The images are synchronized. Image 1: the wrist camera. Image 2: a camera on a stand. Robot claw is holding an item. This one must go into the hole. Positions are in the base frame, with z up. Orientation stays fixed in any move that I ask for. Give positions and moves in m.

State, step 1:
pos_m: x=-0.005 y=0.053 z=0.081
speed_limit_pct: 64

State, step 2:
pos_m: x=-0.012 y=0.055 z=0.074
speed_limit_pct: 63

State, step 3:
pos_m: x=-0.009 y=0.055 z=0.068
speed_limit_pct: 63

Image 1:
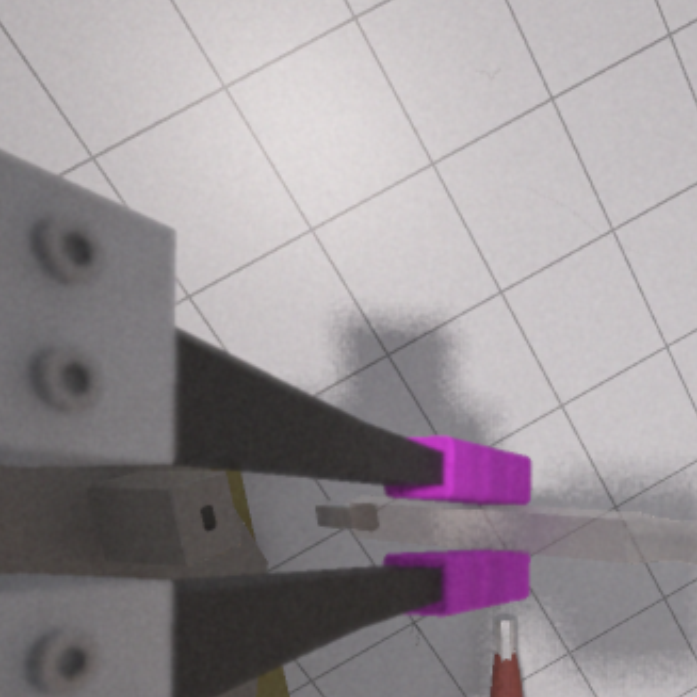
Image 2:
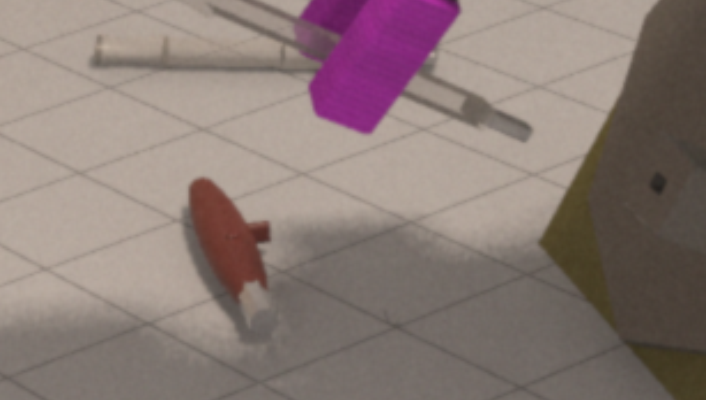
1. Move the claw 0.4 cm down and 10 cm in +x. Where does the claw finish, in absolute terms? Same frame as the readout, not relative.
x=0.091 y=0.055 z=0.064

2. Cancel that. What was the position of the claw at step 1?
x=-0.005 y=0.053 z=0.081
